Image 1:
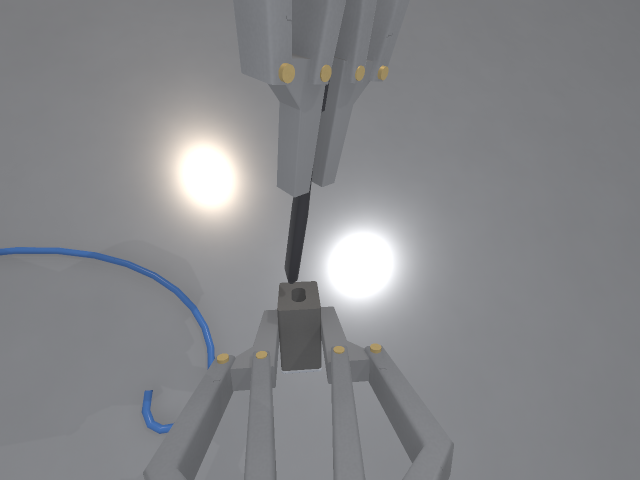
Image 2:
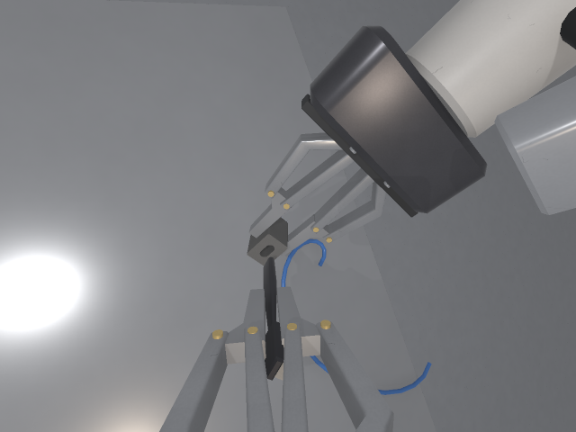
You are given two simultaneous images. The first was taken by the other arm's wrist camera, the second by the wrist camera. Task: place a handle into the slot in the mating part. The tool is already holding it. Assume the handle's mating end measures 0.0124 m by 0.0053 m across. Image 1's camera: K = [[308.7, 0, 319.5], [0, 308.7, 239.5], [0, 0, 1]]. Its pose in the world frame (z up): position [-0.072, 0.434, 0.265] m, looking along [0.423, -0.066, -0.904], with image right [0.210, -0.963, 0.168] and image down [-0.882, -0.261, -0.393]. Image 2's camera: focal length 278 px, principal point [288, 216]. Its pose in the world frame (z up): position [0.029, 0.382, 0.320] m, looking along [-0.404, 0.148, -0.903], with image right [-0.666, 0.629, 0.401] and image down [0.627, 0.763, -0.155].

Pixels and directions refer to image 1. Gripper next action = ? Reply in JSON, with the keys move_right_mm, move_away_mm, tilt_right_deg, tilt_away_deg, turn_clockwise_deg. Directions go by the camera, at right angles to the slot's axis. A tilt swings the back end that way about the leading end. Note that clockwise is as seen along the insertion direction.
{"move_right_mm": 3.9, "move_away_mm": -1.9, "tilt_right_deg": -8, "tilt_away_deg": 17, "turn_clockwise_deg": 13}

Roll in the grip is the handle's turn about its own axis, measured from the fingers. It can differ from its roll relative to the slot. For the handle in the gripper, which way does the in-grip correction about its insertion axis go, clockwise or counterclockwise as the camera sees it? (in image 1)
counterclockwise

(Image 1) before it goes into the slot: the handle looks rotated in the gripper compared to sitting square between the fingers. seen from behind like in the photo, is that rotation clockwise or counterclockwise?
clockwise
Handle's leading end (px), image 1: [290, 278]
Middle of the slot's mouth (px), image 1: [298, 294]
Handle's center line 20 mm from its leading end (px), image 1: [294, 248]
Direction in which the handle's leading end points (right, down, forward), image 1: [-0.16, 0.79, 0.59]
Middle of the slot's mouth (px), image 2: [267, 251]
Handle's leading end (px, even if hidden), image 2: [268, 262]
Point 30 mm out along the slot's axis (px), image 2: [264, 278]
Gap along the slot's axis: 8.5 mm
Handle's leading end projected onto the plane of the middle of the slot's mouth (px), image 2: [269, 255]
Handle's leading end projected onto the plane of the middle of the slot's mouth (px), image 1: [291, 293]

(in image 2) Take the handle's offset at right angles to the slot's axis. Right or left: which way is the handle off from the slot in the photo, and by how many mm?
Right, 2.1 mm

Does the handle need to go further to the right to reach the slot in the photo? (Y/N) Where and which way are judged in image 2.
N
